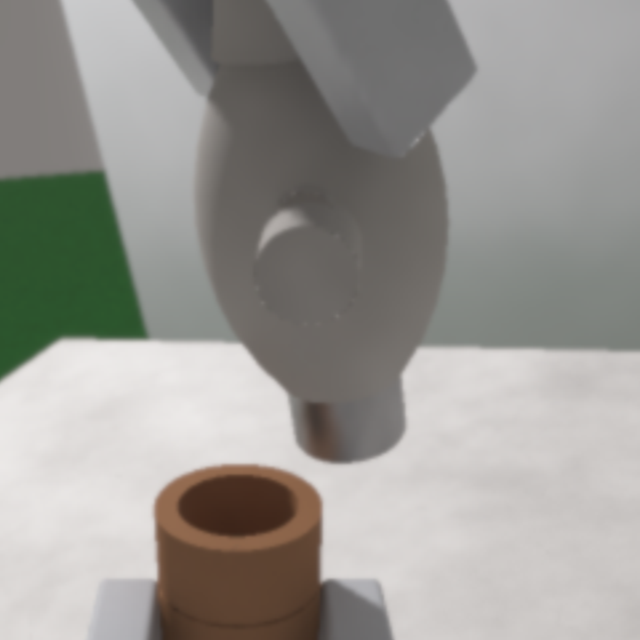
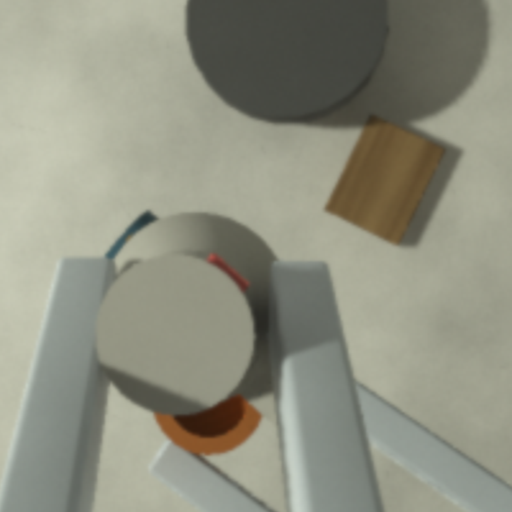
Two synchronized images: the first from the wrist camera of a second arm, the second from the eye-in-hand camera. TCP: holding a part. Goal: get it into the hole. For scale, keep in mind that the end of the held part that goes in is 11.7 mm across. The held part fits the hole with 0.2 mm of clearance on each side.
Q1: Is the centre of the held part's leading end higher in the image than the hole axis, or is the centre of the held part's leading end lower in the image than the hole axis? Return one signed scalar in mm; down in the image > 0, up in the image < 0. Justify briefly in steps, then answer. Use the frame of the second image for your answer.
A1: Tip at [207, 292], hole at [208, 394]
Gap along the axis ≈ 3.4 mm
Pushed straight in, it lands at [207, 295]
Its miss has a component of 99.7 px up in the image
Scale that way ≈ 6.93 px/mm
Offset = 99.7 / 6.93 = 14.4 mm
So: -14.4
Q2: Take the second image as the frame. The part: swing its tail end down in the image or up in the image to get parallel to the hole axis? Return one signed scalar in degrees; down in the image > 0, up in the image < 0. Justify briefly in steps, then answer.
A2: Tip at [207, 292]
50 mm back along its center line: [178, 329]
If it were straight, that would be at [197, 238]
The difference has a component of 89.4 px down in the image
At about 10.37 px/mm, that's 89.4 / 10.37 = 8.6 mm
Its tail end leans asin(8.6 / 50) = 10° that way, so its tip points up in the image
So: -10
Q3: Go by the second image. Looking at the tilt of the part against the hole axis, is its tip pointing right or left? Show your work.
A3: Tip at [207, 292]
50 mm back along its center line: [178, 329]
If it were straight, that would be at [197, 238]
The difference has a component of 19.5 px left
At about 10.34 px/mm, that's 19.5 / 10.34 = 1.9 mm
Its tail end leans asin(1.9 / 50) = 2° that way, so its tip points right
So: Right
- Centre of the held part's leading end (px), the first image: [350, 434]
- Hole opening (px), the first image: [238, 504]
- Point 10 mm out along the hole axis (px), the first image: [236, 413]
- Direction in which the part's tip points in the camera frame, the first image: [0.17, 0.82, 0.54]
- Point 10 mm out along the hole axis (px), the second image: [206, 394]
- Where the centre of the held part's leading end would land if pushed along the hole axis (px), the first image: [349, 462]
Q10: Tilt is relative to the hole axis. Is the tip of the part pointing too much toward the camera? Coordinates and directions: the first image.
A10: No
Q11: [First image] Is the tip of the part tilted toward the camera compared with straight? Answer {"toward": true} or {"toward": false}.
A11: {"toward": false}
